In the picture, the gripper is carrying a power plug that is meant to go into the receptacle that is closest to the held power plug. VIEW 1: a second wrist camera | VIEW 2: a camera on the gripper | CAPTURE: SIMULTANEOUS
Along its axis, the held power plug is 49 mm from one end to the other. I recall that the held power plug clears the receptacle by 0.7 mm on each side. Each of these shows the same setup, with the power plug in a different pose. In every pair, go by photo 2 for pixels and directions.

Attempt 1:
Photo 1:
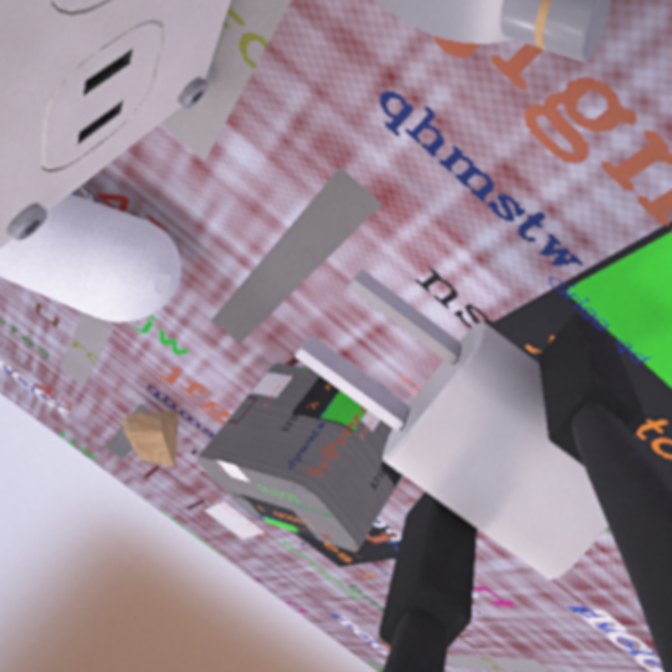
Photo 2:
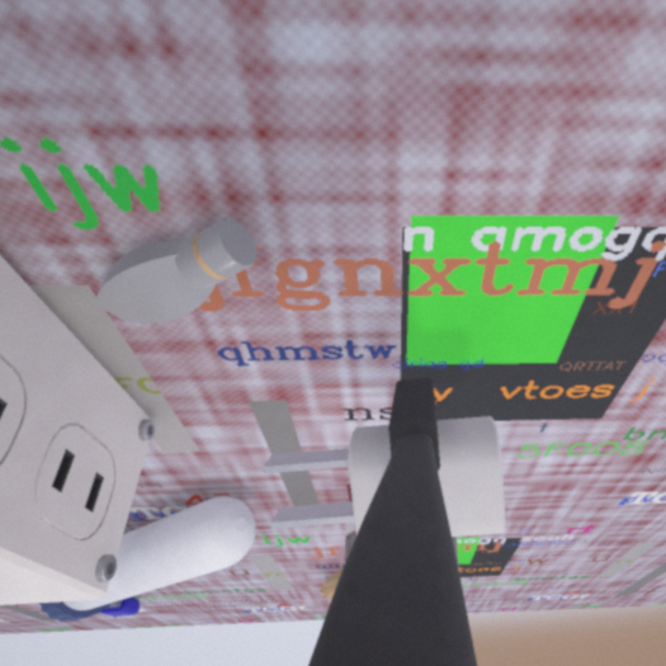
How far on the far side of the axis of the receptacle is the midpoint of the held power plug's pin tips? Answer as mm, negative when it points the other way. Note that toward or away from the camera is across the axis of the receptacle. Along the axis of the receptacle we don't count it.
-1.9

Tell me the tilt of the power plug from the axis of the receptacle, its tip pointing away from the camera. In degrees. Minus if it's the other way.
1
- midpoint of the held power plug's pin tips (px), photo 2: (270, 491)
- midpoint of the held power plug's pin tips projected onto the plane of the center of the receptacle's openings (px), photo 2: (72, 502)

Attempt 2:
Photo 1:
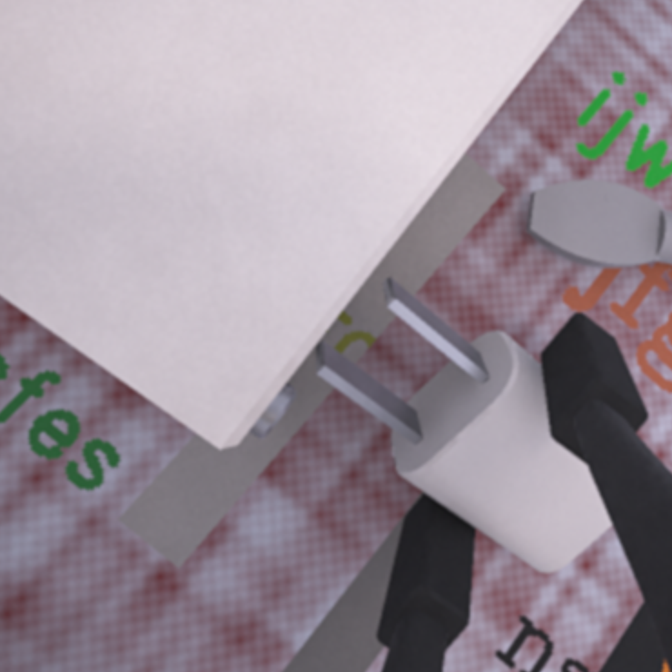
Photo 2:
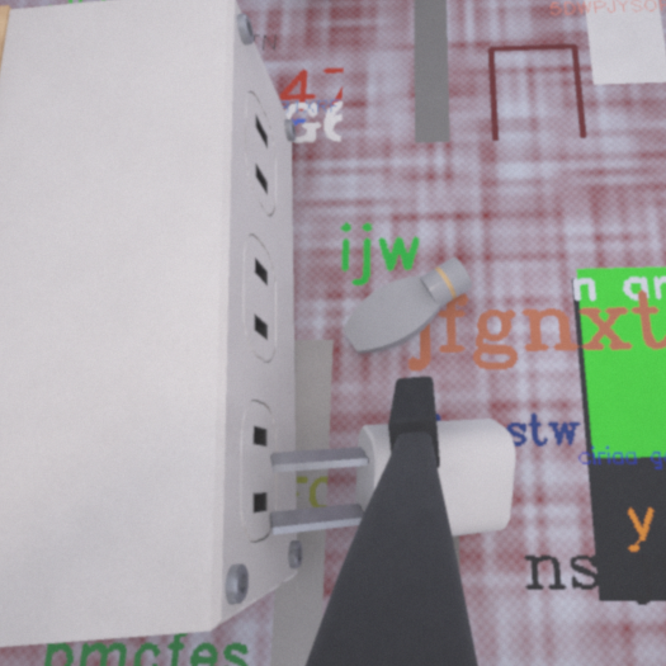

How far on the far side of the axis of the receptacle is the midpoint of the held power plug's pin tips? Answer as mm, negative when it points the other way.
0.0

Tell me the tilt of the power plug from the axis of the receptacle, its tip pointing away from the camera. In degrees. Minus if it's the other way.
-21
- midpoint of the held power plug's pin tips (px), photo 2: (270, 493)
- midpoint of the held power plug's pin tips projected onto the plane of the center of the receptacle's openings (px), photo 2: (260, 493)

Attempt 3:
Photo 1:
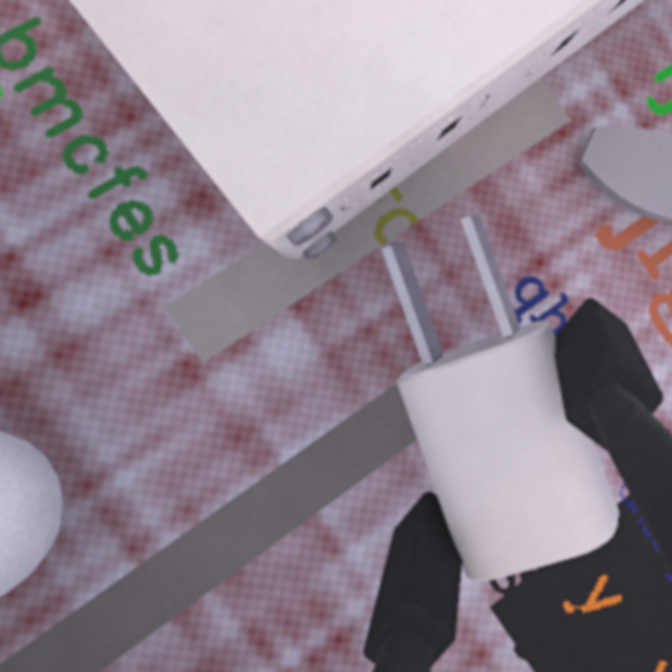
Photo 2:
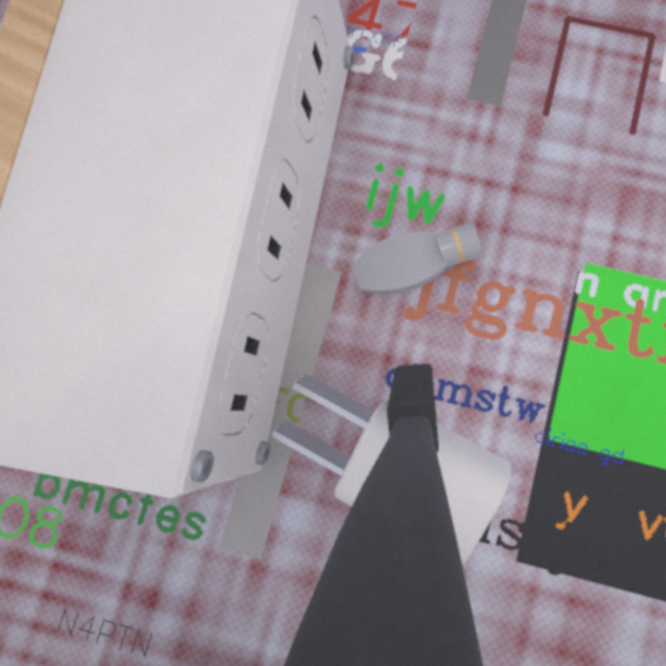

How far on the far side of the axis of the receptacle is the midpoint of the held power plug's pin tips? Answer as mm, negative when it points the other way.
2.2

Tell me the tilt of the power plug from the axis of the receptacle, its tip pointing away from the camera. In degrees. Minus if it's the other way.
0
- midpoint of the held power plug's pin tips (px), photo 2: (288, 404)
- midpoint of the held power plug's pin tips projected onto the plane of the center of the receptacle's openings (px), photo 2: (244, 396)
